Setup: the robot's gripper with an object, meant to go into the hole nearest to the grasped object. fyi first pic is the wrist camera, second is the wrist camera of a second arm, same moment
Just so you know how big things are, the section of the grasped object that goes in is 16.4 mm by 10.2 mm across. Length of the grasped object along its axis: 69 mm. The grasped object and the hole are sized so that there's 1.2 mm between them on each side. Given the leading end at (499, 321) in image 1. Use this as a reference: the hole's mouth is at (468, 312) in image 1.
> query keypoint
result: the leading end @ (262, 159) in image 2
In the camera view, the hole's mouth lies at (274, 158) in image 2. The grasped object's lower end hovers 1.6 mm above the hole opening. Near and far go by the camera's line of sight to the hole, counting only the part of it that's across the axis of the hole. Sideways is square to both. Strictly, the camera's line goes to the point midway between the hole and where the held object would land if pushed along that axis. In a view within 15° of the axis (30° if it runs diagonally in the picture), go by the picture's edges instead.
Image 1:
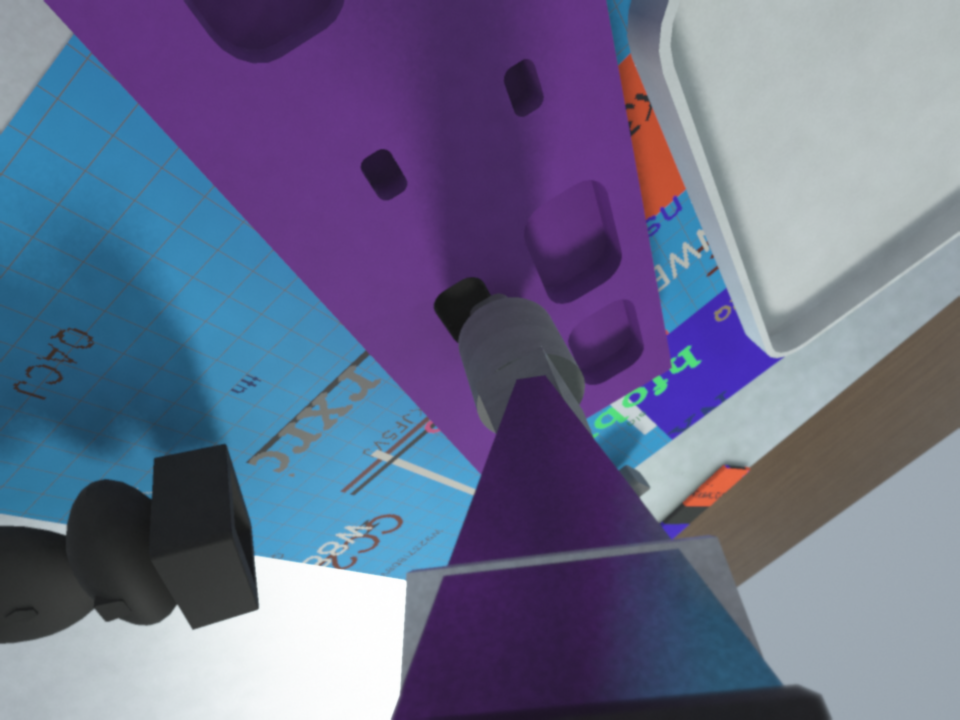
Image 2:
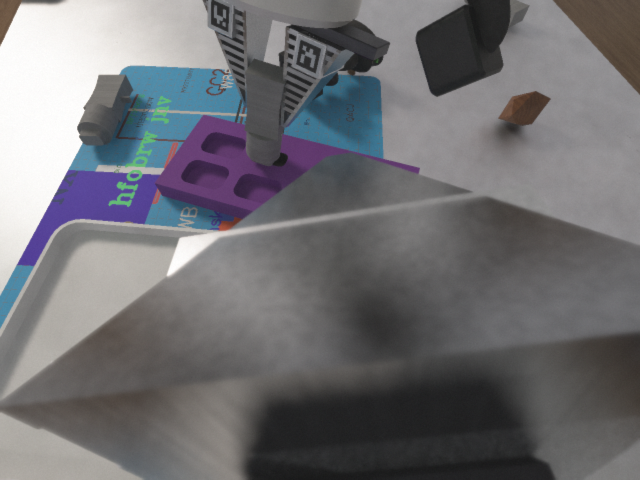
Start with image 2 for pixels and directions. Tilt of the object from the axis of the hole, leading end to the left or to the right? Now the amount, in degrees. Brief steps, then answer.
Leading end at (262, 159)
50 mm back along its center line: (266, 99)
If it were straight, that would be at (252, 101)
The difference has a component of 14.8 px to the right
At about 1.67 px/mm, that's 14.8 / 1.67 = 8.9 mm
Its rear end leans asin(8.9 / 50) = 10° that way, so its leading end points to the left
Answer: 10 degrees left
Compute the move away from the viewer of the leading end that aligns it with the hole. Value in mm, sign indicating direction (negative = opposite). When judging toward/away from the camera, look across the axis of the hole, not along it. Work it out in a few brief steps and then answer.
Image 2: leading end at (262, 159), hole at (274, 158)
Image 1: leading end at (499, 321), hole at (468, 312)
Let g be the gap along the axis, d the offset away from image 2's camera, and s the offset to the right in image 2
s ≈ -8.2 mm
In image 2 it looks 0.0 mm out along the axis: 0.68 g + 0.73 d + 0.02 s = 0.0
In image 1 it looks 5.2 mm across the axis (right is positive): -0.87 d - 0.5 s = 5.2
Solving: g = 1.6 mm, d = -1.3 mm
Answer: 1.3
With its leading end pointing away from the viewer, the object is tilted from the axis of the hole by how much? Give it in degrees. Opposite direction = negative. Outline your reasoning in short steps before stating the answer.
Leading end at (262, 159)
50 mm back along its center line: (266, 99)
If it were straight, that would be at (252, 101)
The difference has a component of 1.4 px away from the viewer
At about 1.11 px/mm, that's 1.4 / 1.11 = 1.3 mm
Its rear end leans asin(1.3 / 50) = 1° that way, so its leading end points toward the viewer
Answer: -1
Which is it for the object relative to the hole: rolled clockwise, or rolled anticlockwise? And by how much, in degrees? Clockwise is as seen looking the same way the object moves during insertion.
4 degrees anticlockwise
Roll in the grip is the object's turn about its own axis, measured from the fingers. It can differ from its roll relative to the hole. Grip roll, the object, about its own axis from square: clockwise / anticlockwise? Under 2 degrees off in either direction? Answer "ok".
Anticlockwise
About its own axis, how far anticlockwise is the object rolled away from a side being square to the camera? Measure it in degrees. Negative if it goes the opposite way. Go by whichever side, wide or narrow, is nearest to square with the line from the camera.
-16
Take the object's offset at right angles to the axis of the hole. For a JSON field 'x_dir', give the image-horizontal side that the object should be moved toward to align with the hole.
right
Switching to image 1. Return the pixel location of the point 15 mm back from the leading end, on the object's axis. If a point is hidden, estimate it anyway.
(515, 359)
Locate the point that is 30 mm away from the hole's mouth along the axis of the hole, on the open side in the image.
(521, 401)
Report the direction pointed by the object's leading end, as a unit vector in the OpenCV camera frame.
[-0.21, -0.62, 0.75]
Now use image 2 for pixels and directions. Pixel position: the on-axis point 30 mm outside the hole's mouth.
(269, 126)
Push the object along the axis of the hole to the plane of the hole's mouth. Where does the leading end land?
(263, 160)
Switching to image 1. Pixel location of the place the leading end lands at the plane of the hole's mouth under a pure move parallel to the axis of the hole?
(496, 318)
